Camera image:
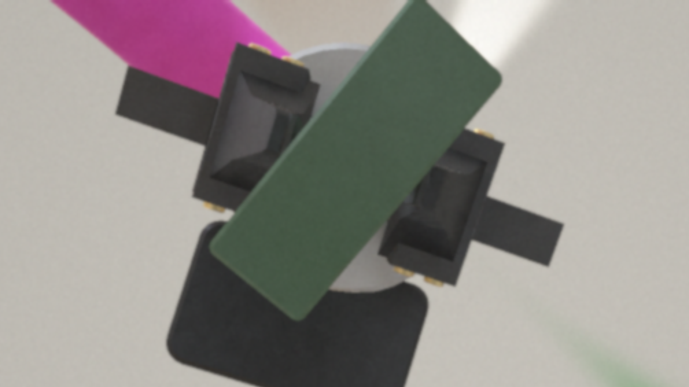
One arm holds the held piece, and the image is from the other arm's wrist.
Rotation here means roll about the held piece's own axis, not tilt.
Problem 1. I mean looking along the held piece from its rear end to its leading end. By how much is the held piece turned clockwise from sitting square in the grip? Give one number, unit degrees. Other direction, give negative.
-22
